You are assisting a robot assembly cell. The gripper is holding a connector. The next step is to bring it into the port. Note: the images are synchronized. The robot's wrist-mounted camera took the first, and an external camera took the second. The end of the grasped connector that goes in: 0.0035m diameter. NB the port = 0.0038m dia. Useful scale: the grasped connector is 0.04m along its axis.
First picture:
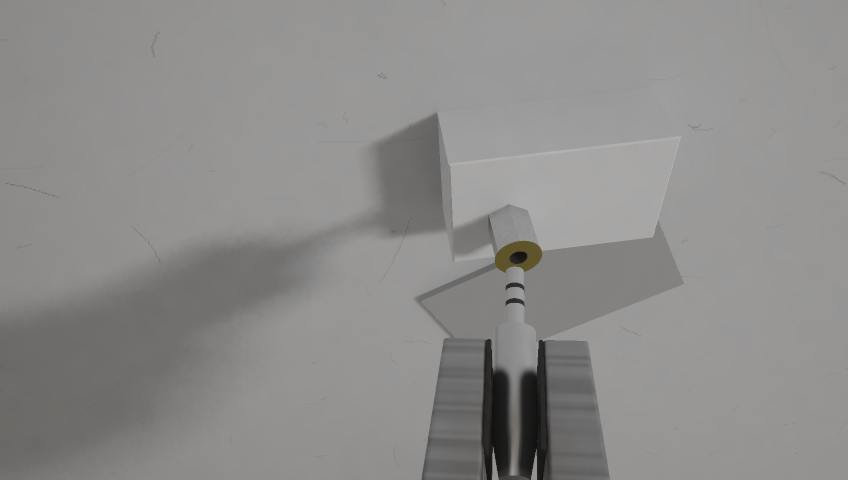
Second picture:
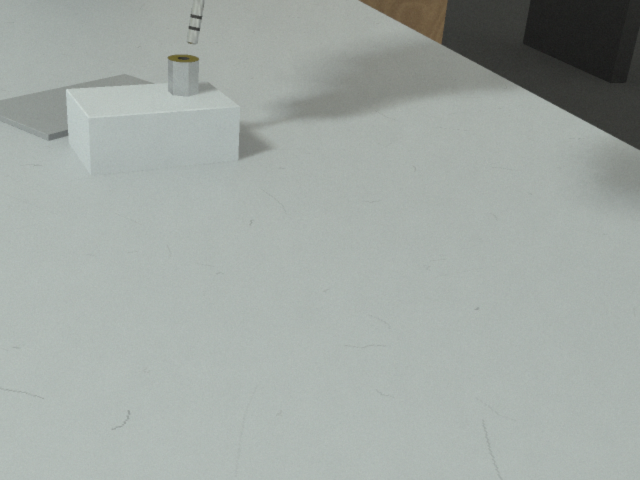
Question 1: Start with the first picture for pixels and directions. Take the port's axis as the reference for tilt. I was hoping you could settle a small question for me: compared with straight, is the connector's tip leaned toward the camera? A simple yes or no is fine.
Yes
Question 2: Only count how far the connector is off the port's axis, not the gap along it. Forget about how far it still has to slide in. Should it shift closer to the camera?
No
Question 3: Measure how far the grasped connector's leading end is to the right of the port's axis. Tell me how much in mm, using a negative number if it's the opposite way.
-1.3
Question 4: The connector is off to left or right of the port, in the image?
Left
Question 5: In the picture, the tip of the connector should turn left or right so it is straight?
left
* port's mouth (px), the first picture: (518, 257)
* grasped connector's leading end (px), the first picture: (514, 269)
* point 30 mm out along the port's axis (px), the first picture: (555, 386)
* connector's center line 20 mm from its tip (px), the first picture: (514, 362)
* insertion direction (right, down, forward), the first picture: [-0.11, -0.72, 0.69]
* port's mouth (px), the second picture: (183, 58)
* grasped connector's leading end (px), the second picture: (191, 43)
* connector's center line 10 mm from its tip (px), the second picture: (197, 10)
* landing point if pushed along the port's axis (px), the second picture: (191, 60)
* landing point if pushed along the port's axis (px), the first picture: (509, 251)
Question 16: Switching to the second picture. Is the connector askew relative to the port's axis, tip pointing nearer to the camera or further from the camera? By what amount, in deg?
9 deg nearer
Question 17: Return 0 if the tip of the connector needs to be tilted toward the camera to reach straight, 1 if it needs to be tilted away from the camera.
1
